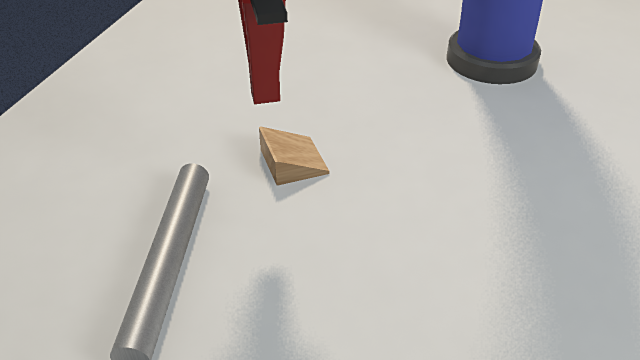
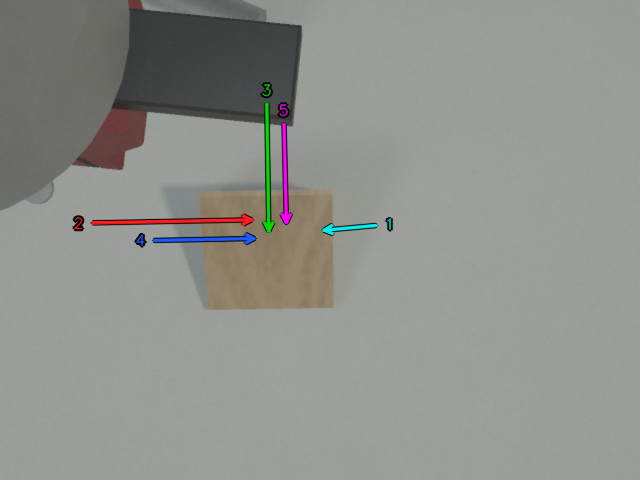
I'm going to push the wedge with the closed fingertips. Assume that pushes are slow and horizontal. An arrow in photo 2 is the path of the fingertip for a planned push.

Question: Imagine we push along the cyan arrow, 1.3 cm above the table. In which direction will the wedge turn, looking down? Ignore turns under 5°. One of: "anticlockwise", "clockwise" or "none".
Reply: none
